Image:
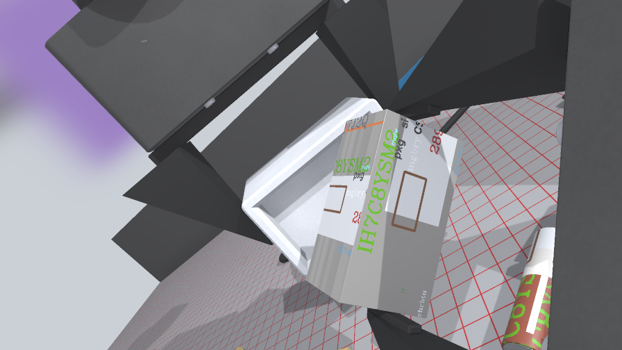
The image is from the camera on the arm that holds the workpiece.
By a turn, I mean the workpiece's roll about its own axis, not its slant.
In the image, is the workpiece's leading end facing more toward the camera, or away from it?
Away

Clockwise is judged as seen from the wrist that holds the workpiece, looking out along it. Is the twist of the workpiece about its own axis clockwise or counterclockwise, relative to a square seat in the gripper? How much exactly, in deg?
Clockwise, 9°

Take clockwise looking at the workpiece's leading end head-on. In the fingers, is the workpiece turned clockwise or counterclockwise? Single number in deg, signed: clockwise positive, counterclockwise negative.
-9

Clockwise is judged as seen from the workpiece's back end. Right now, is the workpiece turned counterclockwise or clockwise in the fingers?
Clockwise
